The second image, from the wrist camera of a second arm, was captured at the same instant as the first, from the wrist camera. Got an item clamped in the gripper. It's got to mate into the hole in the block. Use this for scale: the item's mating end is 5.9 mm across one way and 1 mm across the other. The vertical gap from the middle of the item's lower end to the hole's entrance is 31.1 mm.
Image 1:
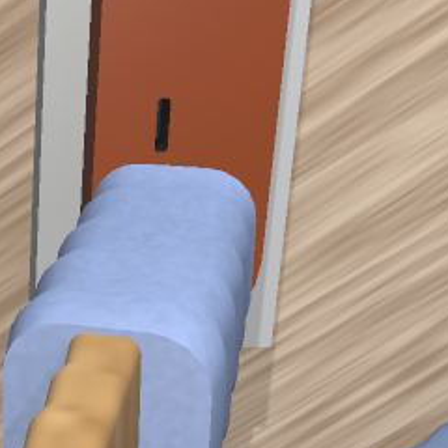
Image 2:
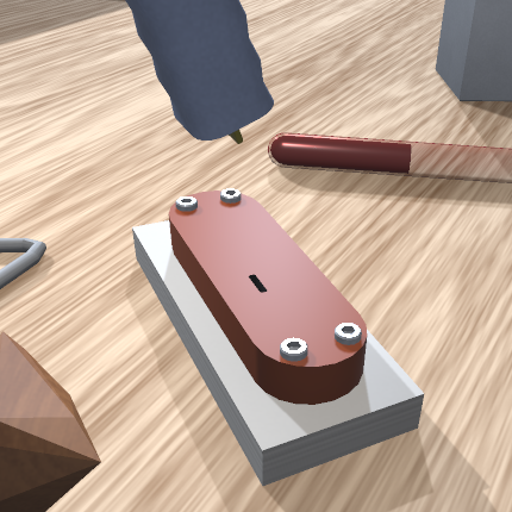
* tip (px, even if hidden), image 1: (178, 232)
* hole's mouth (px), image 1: (162, 125)
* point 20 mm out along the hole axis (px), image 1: (202, 176)
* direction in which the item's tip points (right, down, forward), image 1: [0.29, -0.34, 0.90]
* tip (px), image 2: (234, 136)
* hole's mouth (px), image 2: (257, 283)
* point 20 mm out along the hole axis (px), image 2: (256, 189)
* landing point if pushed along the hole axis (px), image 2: (239, 294)
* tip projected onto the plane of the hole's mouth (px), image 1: (123, 141)
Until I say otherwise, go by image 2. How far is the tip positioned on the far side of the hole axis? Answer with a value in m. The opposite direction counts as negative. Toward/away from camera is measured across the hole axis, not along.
-0.0034
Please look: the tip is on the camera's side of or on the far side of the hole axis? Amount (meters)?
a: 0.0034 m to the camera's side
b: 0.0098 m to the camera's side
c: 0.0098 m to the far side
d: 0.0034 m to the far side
a
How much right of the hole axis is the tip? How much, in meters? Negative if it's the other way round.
-0.0035
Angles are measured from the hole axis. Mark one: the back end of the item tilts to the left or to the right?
left
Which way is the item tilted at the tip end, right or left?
Right
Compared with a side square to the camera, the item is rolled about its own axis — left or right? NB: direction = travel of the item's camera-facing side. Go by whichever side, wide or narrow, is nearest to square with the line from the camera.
right
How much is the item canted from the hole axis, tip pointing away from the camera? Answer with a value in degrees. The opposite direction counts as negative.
9
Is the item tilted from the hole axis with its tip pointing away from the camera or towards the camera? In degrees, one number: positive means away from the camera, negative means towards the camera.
9
